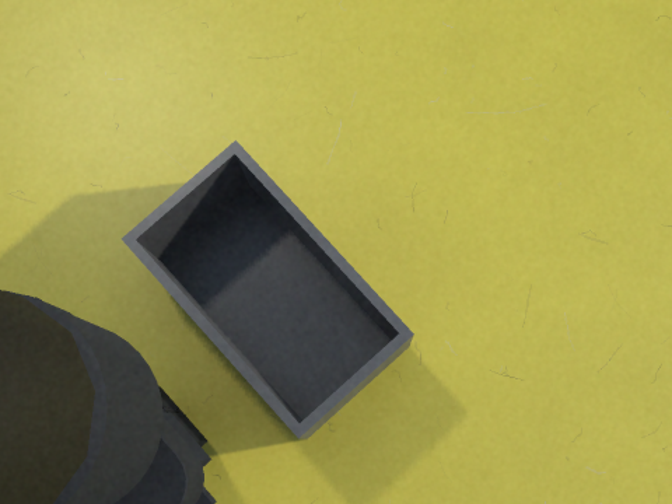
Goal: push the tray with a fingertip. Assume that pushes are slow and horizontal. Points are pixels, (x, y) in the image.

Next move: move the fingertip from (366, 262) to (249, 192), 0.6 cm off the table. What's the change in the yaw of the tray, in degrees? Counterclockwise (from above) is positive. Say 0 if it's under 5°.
7
